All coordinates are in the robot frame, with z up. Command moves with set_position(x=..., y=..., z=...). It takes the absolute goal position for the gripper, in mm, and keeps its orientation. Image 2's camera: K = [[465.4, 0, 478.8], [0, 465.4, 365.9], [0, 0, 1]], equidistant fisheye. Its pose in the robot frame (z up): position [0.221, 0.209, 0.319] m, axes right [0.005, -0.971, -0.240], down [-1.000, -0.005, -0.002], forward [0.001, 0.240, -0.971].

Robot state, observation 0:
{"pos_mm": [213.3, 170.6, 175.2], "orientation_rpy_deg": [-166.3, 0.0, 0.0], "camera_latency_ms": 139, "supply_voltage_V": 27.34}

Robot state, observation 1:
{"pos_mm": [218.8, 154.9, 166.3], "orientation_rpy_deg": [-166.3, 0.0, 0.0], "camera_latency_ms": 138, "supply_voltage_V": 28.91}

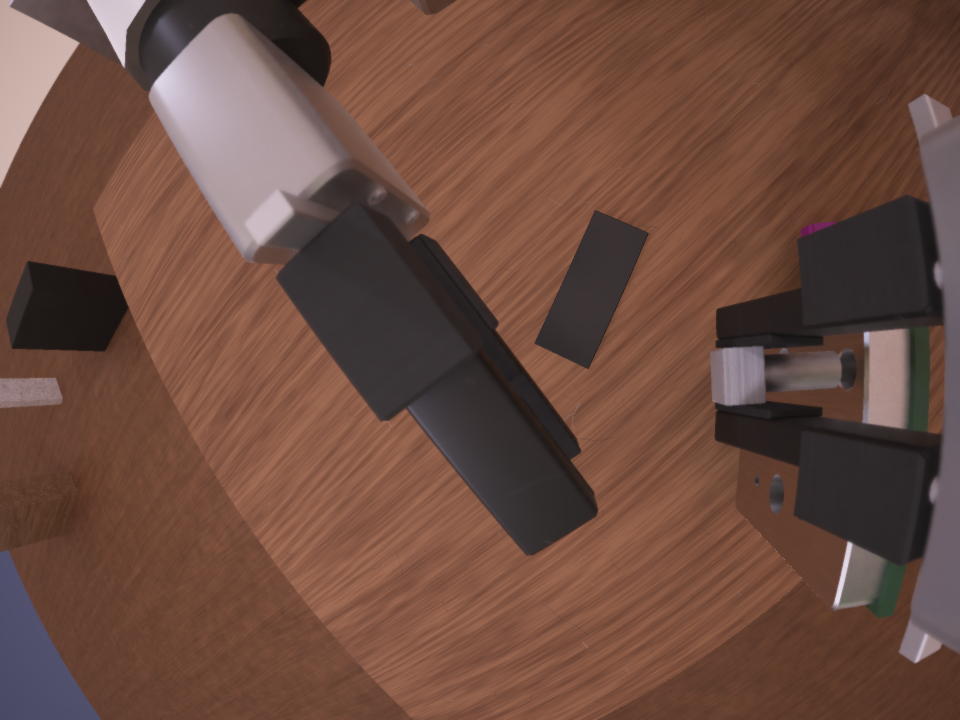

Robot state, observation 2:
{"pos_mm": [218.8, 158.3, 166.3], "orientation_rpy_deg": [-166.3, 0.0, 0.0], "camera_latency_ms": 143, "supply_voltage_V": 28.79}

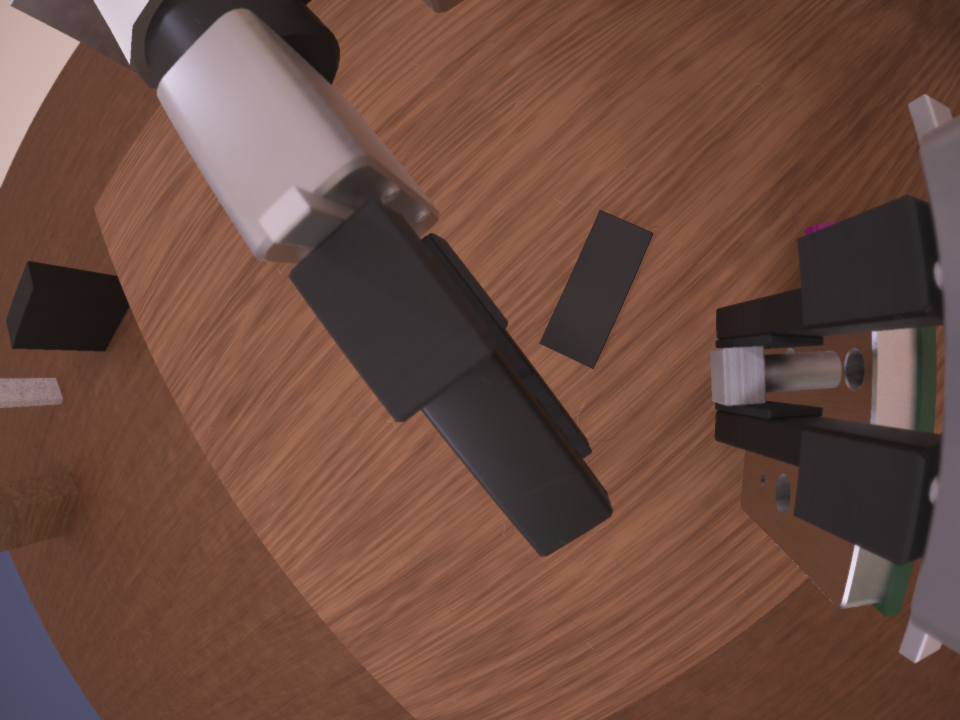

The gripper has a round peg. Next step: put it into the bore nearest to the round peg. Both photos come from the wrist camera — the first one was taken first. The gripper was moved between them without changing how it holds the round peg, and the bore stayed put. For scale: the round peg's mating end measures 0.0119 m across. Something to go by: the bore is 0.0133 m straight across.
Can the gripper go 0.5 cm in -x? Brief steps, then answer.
Now at [218.8, 158.3, 166.3]
Move by [-5.0, 0.0, 0.0]
x: 218.8 - 5.0 = 213.8
y: 158.3 + 0.0 = 158.3
z: 166.3 + 0.0 = 166.3
Final answer: set_position(x=213.8, y=158.3, z=166.3)
